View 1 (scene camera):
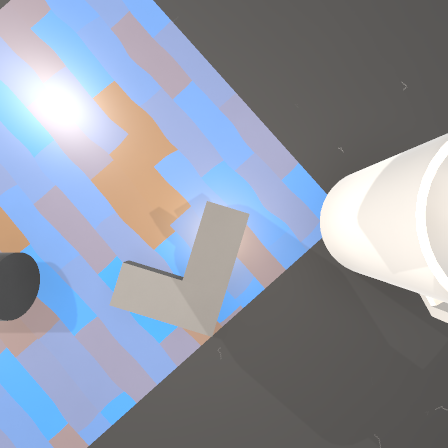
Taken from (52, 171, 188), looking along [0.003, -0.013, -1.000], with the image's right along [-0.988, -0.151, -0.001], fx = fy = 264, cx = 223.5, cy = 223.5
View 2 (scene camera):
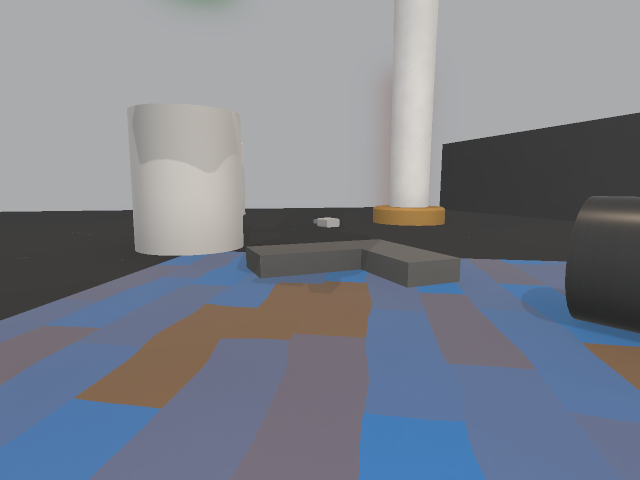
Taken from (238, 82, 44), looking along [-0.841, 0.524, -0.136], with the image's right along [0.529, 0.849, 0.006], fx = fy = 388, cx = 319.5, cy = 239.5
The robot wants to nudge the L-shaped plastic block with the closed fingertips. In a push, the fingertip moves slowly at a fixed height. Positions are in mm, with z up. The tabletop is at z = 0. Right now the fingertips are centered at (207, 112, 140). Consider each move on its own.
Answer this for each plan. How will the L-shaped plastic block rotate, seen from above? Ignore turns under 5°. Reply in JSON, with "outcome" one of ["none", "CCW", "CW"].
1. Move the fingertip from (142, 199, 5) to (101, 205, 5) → {"outcome": "none"}
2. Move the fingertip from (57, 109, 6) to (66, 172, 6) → {"outcome": "none"}
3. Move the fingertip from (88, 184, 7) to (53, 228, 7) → {"outcome": "CW"}
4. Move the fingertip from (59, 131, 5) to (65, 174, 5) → {"outcome": "none"}
